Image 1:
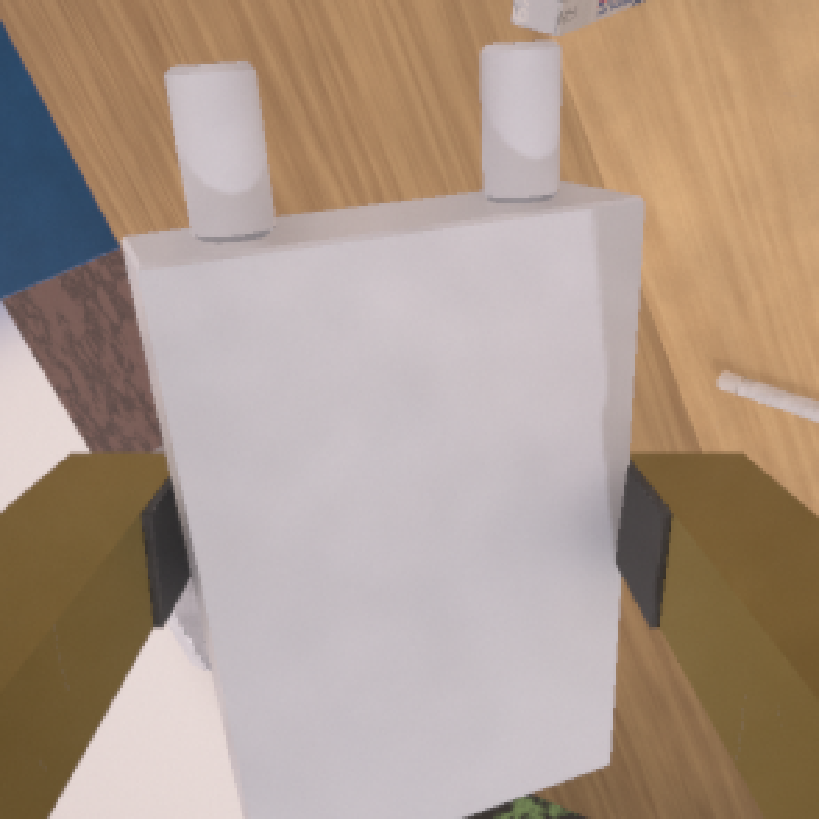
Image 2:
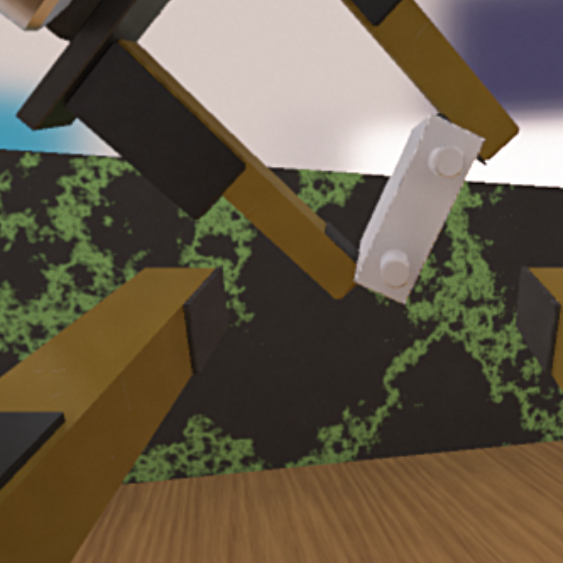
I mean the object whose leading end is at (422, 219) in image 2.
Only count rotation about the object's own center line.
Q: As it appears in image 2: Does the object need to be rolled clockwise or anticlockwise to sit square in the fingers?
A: clockwise

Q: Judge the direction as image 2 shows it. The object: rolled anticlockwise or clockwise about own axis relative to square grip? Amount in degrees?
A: 21.3 degrees anticlockwise

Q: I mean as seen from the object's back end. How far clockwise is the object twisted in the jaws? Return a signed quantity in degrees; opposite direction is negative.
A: 21.3

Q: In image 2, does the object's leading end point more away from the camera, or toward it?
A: toward
